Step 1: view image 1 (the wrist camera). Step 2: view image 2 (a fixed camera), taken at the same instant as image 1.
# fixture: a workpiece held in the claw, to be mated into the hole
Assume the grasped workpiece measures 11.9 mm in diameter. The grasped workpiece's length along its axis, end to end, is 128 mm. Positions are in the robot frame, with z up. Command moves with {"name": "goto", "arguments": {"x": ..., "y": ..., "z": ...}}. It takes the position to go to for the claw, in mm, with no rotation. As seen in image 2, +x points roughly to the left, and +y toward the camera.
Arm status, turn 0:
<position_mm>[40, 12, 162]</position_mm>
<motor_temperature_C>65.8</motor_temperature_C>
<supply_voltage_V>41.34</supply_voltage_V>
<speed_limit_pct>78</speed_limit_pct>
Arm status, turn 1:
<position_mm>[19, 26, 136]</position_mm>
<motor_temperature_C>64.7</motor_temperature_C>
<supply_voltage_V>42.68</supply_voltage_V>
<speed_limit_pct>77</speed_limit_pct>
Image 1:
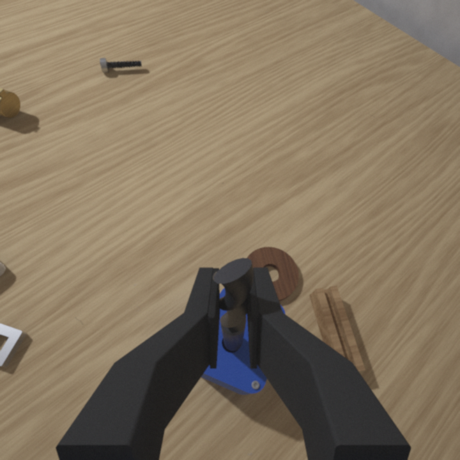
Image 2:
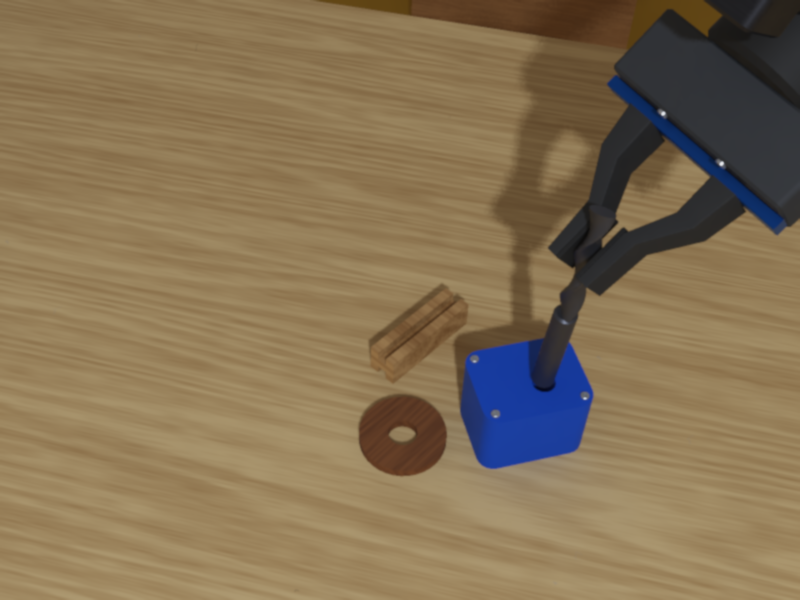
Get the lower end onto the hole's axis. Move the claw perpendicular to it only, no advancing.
{"name": "goto", "arguments": {"x": 18, "y": 26, "z": 136}}

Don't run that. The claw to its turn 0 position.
{"name": "goto", "arguments": {"x": 40, "y": 12, "z": 162}}
